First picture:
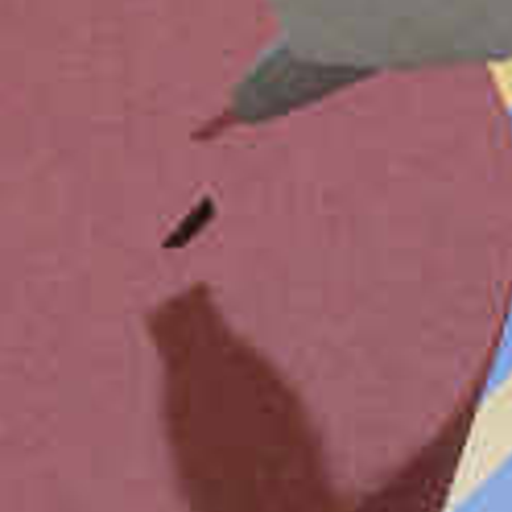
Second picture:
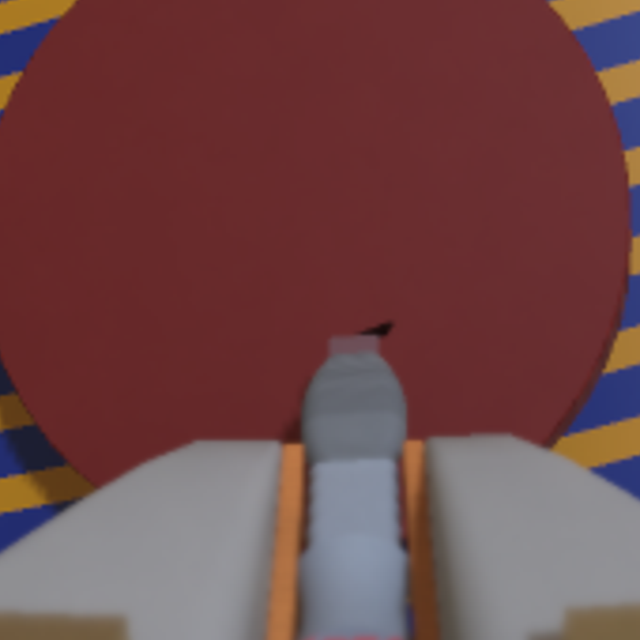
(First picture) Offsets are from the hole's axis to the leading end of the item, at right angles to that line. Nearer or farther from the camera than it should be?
nearer

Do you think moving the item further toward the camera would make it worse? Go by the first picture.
Yes

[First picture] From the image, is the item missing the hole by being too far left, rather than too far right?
No

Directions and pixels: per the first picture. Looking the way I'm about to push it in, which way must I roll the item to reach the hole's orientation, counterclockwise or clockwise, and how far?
Counterclockwise, 18°.

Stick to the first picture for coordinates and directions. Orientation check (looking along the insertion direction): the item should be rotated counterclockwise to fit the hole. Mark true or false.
True

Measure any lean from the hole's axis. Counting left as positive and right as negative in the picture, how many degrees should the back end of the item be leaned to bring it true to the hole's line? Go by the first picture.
26°

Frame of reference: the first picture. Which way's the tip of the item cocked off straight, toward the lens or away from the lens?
Away

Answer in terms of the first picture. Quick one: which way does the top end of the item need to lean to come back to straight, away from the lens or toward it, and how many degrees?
Away from the lens, 17°

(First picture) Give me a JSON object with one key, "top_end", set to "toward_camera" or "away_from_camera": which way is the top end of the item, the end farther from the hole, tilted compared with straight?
{"top_end": "toward_camera"}
